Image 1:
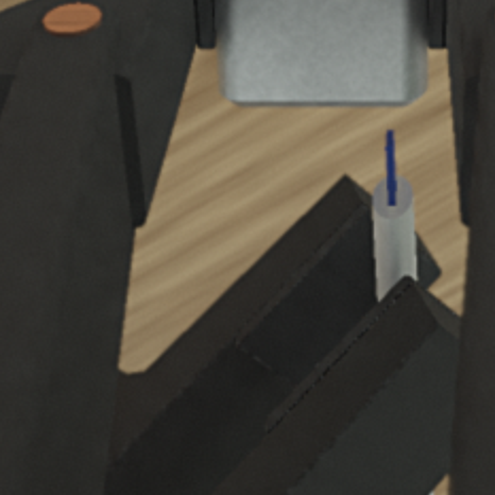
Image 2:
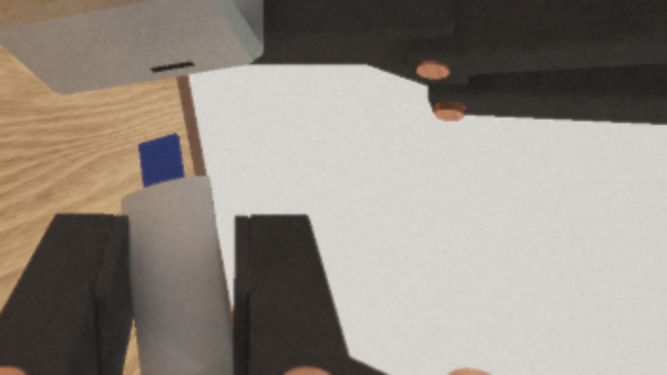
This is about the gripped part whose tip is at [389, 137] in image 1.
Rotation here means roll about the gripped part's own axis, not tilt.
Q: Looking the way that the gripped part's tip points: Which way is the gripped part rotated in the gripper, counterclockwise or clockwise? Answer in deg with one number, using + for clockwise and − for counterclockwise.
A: -21
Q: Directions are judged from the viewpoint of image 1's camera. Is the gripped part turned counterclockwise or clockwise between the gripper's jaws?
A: clockwise
